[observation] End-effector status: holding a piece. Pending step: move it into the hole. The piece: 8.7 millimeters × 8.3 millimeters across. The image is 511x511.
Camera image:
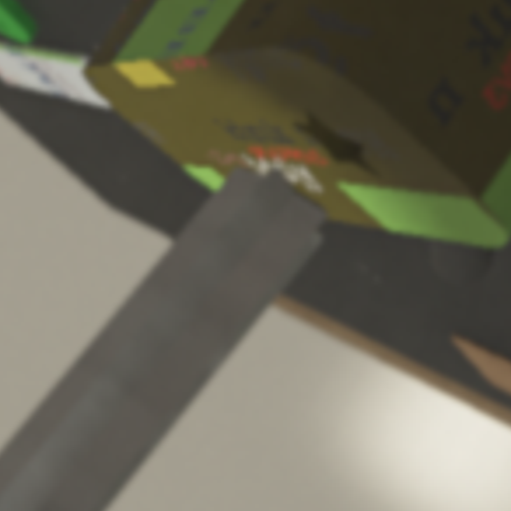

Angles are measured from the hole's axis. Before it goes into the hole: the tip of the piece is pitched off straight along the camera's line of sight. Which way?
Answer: Away from the lens
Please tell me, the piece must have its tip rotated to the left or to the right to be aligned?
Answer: To the left.
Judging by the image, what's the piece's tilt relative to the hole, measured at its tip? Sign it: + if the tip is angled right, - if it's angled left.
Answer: 4°
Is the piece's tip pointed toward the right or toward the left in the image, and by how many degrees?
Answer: Toward the right, 4°
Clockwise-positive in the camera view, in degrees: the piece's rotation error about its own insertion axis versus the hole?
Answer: 21°
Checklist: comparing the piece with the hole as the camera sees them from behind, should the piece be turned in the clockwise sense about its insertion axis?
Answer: No
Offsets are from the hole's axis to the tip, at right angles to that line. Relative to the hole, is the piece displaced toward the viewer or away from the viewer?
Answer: Toward the viewer
